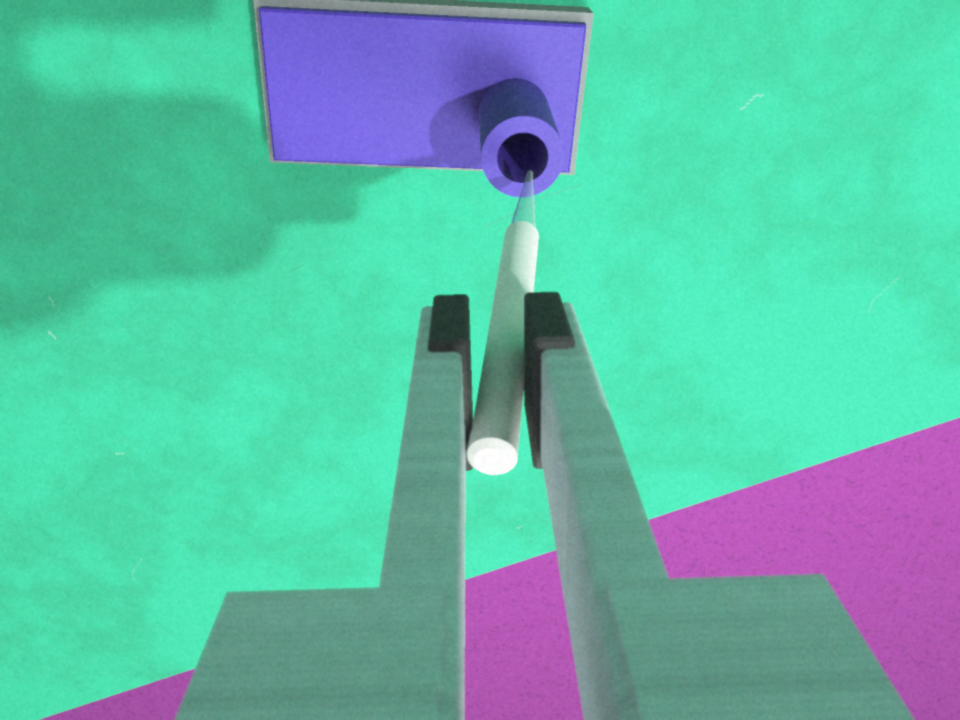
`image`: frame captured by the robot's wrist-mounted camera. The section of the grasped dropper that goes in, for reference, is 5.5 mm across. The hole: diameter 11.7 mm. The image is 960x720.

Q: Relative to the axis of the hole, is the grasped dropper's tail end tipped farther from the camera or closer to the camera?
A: farther

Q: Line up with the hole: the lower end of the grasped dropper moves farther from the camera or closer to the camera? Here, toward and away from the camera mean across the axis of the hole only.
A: closer

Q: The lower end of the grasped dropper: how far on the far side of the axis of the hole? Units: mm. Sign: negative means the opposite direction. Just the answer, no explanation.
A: 3

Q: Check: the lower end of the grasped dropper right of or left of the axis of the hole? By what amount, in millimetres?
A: right, 1 mm
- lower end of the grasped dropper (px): x=529, y=172
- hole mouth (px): x=522, y=158
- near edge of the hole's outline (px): x=517, y=132
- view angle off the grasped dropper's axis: 23°
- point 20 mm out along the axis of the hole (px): x=529, y=190
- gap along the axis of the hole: 2 mm
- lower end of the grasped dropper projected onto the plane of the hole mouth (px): x=529, y=170
